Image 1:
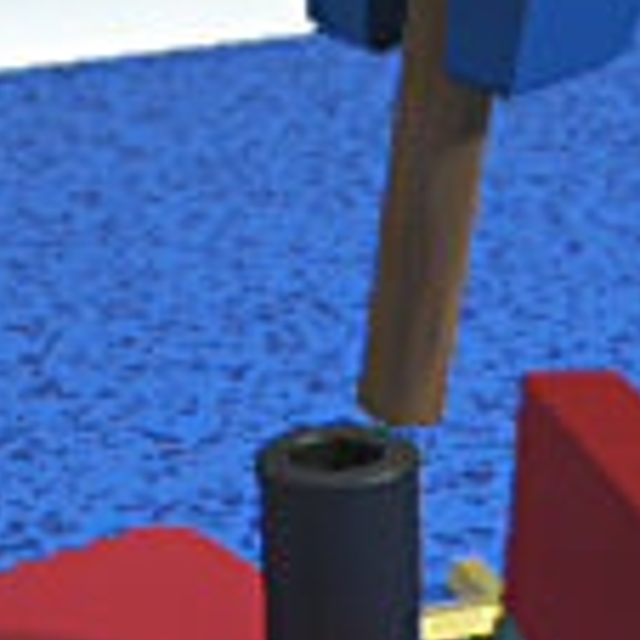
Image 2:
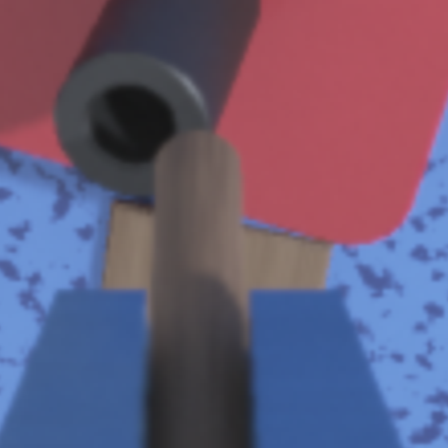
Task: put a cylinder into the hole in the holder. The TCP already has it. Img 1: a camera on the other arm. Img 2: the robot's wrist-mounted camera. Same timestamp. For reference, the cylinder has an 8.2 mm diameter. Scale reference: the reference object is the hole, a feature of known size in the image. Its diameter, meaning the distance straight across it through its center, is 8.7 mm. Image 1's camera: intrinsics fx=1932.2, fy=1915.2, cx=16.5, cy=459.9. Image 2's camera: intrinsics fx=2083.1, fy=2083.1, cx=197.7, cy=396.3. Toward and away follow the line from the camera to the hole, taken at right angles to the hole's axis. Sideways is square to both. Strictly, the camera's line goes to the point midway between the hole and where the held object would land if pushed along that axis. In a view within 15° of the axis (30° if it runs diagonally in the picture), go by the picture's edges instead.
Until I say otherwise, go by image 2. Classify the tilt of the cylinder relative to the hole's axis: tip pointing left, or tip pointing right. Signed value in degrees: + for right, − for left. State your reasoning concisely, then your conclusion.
Tip at (198, 165)
30 mm back along its center line: (198, 338)
If it were straight, that would be at (132, 333)
The difference has a component of 61.8 px right
At about 11.86 px/mm, that's 61.8 / 11.86 = 5.2 mm
Its tail end leans asin(5.2 / 30) = 10° that way, so its tip points left
Answer: -10
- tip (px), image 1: (398, 409)
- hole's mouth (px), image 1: (336, 450)
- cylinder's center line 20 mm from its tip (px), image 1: (426, 216)
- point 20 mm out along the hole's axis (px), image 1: (330, 258)
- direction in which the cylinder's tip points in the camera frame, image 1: [-0.02, 0.85, 0.52]
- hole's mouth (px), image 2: (130, 128)
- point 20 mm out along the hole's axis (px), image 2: (84, 228)
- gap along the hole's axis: 6.3 mm
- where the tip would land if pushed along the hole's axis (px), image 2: (210, 135)
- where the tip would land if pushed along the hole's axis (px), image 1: (399, 470)
